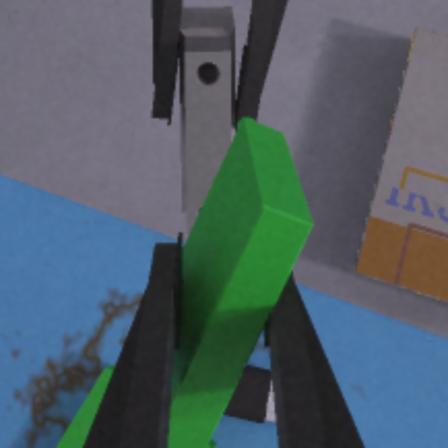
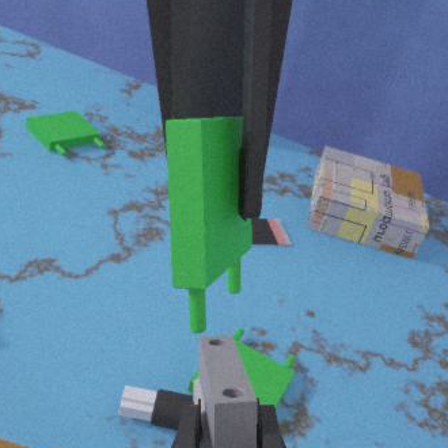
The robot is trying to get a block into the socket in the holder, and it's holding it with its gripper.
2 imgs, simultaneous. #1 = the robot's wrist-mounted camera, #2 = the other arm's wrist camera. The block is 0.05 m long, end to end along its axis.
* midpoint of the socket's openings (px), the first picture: (208, 144)
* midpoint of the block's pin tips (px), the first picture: (215, 195)
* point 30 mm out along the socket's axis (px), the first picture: (210, 205)
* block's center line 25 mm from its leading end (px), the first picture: (221, 255)
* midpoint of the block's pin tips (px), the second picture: (217, 310)
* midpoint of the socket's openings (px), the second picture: (224, 364)
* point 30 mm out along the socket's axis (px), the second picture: (224, 253)
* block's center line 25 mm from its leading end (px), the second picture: (215, 218)
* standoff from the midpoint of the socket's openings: 1.31 cm
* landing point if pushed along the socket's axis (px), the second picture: (217, 356)
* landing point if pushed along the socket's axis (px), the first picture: (214, 169)

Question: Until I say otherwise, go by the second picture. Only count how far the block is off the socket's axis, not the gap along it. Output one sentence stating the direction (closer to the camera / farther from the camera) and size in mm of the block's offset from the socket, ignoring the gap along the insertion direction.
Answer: The block is 5.4 mm farther from the camera.

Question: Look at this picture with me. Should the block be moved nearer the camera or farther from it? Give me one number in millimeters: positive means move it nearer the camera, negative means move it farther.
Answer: +5.4 mm

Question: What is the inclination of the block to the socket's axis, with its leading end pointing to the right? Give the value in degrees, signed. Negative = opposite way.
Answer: 1

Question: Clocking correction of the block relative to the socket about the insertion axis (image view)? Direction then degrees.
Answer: CCW 25 deg

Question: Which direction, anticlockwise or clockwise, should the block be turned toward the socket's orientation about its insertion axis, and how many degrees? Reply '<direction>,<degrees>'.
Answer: anticlockwise,25

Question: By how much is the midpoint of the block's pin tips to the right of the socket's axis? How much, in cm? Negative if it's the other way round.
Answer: -0.18

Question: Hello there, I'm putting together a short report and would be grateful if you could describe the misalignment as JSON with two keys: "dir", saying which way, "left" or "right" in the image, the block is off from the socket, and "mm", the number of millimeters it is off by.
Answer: {"dir": "left", "mm": 1.8}

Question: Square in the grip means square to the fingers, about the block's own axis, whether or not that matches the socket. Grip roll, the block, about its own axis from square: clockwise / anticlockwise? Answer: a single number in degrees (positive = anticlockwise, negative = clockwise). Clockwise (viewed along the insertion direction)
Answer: -25

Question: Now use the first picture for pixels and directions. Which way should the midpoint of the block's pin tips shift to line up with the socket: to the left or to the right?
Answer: left
